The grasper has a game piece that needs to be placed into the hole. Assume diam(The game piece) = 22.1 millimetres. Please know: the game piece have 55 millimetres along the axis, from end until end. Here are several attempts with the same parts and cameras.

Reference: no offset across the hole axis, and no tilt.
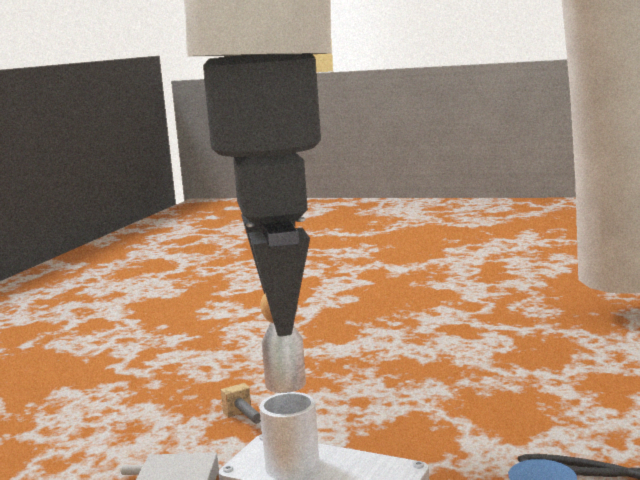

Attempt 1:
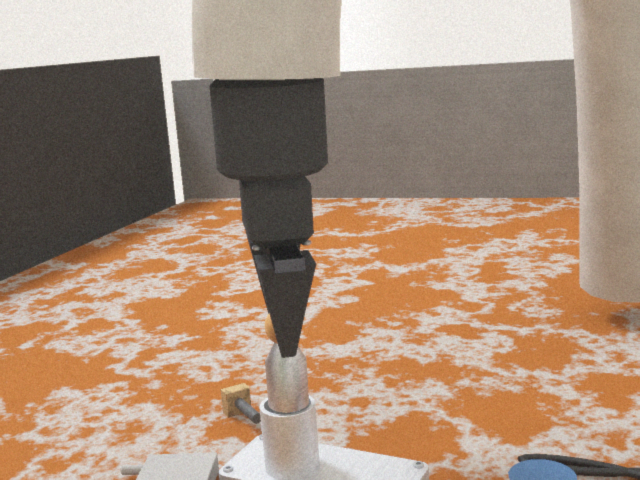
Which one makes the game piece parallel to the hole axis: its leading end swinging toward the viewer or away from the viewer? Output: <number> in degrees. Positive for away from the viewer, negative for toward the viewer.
-2.0
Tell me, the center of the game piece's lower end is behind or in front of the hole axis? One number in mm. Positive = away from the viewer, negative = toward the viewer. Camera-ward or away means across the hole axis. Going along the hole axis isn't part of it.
-3

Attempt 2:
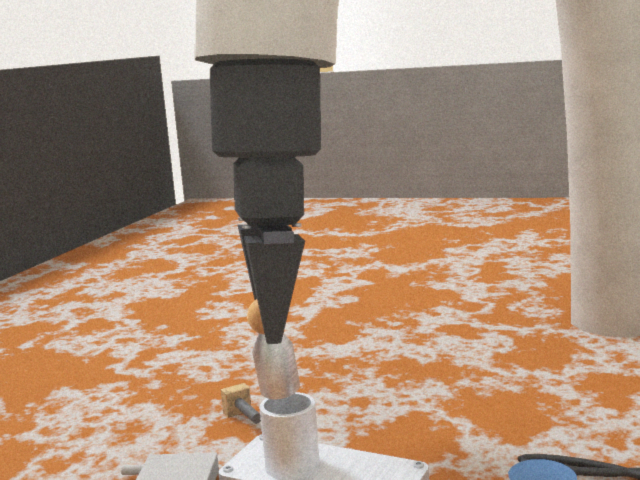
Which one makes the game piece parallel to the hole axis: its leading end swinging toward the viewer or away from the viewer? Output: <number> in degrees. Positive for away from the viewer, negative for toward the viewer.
-8.3
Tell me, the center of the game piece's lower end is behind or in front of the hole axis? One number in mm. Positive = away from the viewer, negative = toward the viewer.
2

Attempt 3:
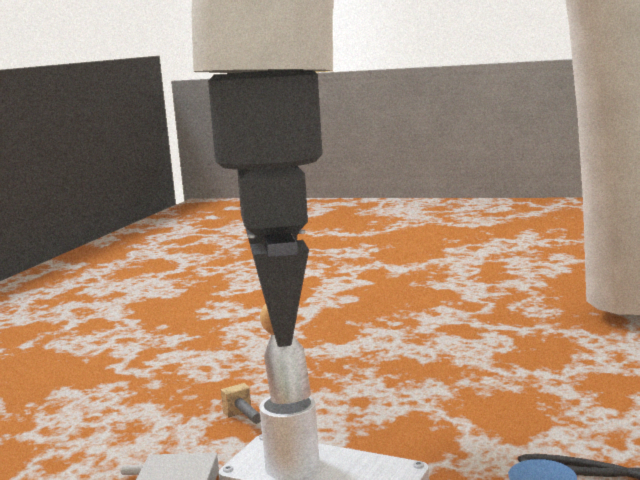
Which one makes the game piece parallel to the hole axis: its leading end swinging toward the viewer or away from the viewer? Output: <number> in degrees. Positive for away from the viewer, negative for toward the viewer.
7.5

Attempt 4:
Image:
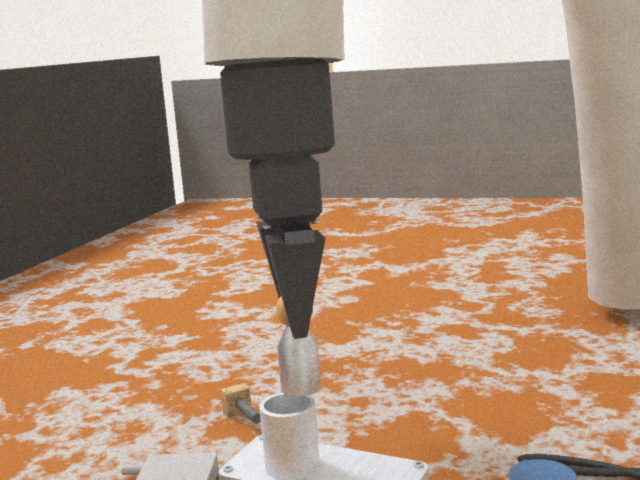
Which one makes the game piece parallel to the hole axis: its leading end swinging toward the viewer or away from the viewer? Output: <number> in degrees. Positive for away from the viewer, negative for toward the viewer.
3.4
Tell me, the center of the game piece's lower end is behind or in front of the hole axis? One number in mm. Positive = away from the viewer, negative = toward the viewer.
2

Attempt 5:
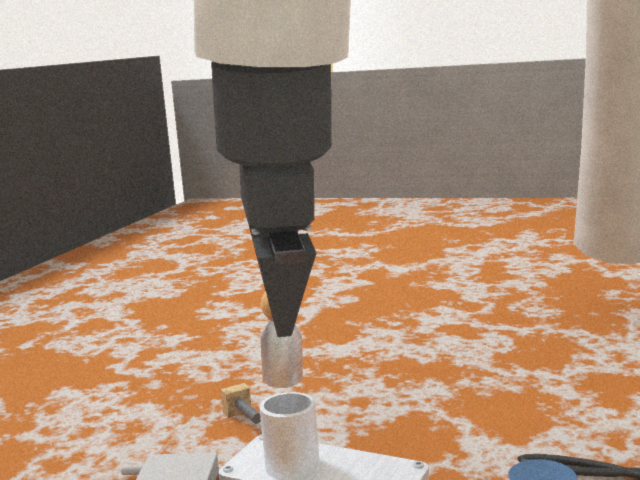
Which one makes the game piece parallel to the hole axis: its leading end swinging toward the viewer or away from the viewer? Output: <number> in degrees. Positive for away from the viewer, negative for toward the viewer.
-9.5
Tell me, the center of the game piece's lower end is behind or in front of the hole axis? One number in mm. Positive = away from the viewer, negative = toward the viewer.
4

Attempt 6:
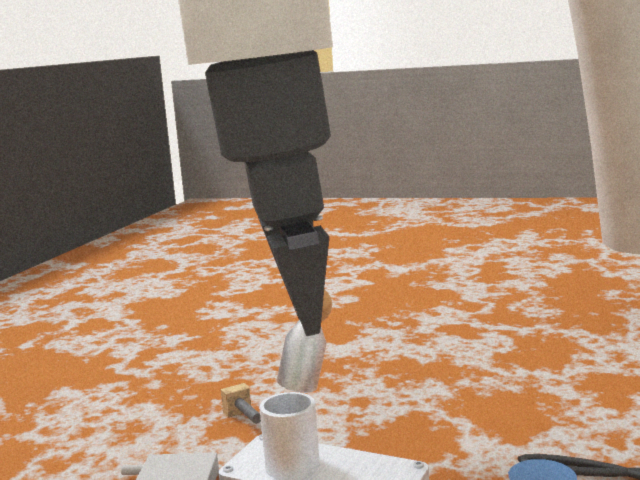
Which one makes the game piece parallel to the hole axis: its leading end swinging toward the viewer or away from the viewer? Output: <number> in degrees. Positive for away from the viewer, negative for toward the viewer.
3.5
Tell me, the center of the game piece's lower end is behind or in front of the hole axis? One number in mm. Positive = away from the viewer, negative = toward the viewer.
-5

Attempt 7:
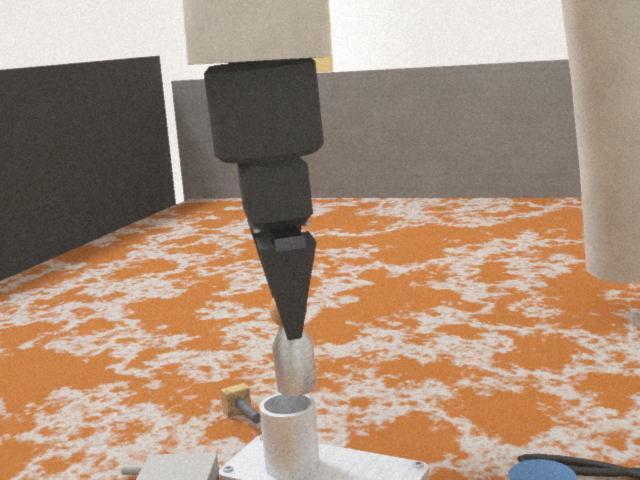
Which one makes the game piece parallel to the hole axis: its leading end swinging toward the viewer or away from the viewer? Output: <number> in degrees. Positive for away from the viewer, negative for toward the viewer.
-0.1
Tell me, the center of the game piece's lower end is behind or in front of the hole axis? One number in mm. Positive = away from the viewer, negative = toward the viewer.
1
